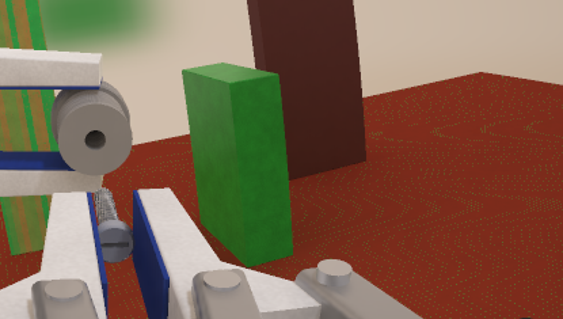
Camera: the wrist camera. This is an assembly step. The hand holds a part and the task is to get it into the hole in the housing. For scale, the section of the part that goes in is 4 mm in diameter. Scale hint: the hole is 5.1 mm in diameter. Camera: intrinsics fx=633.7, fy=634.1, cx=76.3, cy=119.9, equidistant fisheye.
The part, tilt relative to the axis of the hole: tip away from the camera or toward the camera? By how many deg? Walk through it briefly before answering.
Tip at (102, 196)
20 mm back along its center line: (112, 237)
If it were straight, that would be at (112, 237)
The difference has a component of 0.0 px away from the camera
At about 4.9 px/mm, that's 0.0 / 4.9 = 0.0 mm
Its tail end leans asin(0.0 / 20) = 0° that way
Final answer: 0°
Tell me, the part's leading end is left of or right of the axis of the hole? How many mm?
left, 1.3 mm
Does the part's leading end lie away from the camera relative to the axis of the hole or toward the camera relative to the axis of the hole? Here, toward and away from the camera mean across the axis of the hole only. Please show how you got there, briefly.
Tip at (102, 196), hole at (95, 140)
Gap along the axis ≈ 22.3 mm
Pushed straight in, it lands at (95, 162)
Its miss has a component of 21.1 px away from the camera
Scale that way ≈ 3.9 px/mm
Offset = 21.1 / 3.9 = 5.4 mm
Final answer: away
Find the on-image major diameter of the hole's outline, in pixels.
21 px
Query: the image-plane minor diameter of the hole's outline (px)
20 px
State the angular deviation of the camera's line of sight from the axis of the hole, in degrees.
17°
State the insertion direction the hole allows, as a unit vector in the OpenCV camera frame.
[-0.05, -0.26, 0.96]
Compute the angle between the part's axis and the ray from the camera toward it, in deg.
23°
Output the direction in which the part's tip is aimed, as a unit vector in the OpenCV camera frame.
[-0.05, -0.26, 0.96]
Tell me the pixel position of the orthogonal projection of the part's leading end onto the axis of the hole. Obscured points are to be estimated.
(103, 171)
